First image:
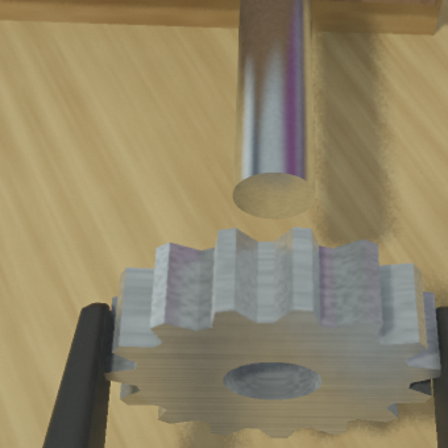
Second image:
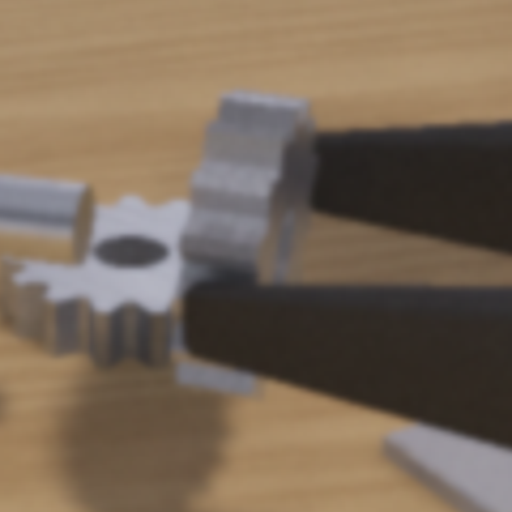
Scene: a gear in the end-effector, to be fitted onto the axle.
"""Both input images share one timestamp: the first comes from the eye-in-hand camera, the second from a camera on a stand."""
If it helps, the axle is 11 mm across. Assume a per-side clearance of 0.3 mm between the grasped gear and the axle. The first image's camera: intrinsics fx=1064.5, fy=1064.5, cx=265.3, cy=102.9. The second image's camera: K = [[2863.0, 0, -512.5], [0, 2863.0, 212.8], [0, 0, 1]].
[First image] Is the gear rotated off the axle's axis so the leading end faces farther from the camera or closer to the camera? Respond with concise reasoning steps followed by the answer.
If it were straight, the gear would be seen about 62° from end-on
It's seen about 64° from end-on
Its tail end leans 64 - 62 = 2° farther from the camera, so its leading end points closer to the camera
=> Closer
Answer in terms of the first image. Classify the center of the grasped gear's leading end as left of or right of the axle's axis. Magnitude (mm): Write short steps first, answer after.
Leading end at (273, 306), axle at (274, 196)
Gap along the axis ≈ 16.2 mm
Pushed straight on, it lands at (274, 195)
Its miss has a component of 0.0 px right
Scale that way ≈ 7.59 px/mm
Offset = 0.0 / 7.59 = 0.0 mm
=> 0.0 mm
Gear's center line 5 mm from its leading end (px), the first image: (272, 344)
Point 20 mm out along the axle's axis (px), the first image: (272, 335)
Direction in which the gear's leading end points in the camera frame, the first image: [0.01, -0.81, 0.59]
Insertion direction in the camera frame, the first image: [0.01, -0.78, 0.63]
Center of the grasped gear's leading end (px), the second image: (208, 239)
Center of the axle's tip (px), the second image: (84, 225)
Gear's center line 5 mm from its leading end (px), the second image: (247, 245)
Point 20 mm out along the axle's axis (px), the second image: (238, 243)
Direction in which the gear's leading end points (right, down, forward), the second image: [-0.90, -0.15, 0.41]
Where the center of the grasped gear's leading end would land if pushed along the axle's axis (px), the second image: (84, 224)
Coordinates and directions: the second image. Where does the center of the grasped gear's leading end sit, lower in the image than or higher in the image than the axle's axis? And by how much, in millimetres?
0.2 mm higher
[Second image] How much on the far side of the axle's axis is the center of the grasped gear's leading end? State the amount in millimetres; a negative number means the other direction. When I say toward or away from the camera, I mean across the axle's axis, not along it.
-0.1
